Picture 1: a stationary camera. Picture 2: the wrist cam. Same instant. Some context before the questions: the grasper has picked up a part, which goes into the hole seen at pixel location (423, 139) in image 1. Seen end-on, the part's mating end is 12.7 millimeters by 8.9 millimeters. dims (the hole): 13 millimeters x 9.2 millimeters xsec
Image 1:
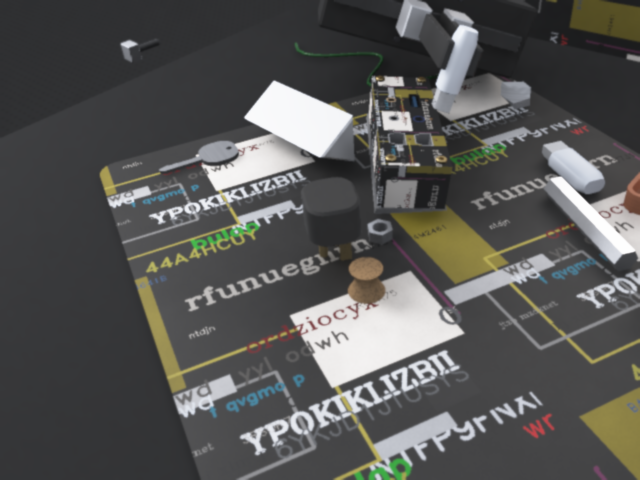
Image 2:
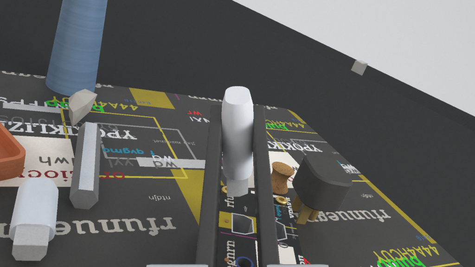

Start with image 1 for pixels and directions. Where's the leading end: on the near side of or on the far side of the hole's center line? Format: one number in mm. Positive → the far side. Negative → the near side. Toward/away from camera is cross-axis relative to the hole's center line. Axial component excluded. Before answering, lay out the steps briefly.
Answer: Image 1: leading end at (440, 108), hole at (423, 139)
Image 2: leading end at (237, 186), hole at (242, 224)
Let g be the gap along the axis, d the offset away from image 1's camera, and s the offset to the right in image 1
s ≈ 6.8 mm
In image 1 it looks 18.7 mm out along the axis: 0.87 g + 0.49 d = 18.7
In image 2 it looks 14.6 mm out along the axis: 0.8 g - 0.6 d - 0.01 s = 14.6
Solving: g = 20.1 mm, d = 2.4 mm
Answer: 2.4
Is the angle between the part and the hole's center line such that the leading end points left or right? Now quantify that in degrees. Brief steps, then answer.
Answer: Leading end at (440, 108)
30 mm back along its center line: (458, 57)
If it were straight, that would be at (447, 58)
The difference has a component of 10.7 px right
At about 1.84 px/mm, that's 10.7 / 1.84 = 5.8 mm
Its tail end leans asin(5.8 / 30) = 11° that way, so its leading end points left
Answer: Left, 11 degrees
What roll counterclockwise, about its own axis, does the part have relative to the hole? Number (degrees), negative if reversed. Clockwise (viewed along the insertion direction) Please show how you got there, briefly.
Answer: Across its leading end, its midline runs from (432, 106) to (447, 110)
Matched to the hole, that would run from (432, 106) to (447, 110)
So it's rolled about 0°
Answer: 0
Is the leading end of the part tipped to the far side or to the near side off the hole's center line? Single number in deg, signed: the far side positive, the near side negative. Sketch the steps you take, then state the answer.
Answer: If it were straight, the part would be seen about 63° from end-on
It's seen about 76° from end-on
Its tail end leans 76 - 63 = 13° to the far side, so its leading end points to the near side
Answer: -13
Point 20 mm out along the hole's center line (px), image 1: (427, 109)
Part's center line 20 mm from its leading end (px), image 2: (237, 150)
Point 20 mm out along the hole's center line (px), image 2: (253, 188)
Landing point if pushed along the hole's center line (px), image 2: (227, 223)
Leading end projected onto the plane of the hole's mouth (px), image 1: (435, 138)
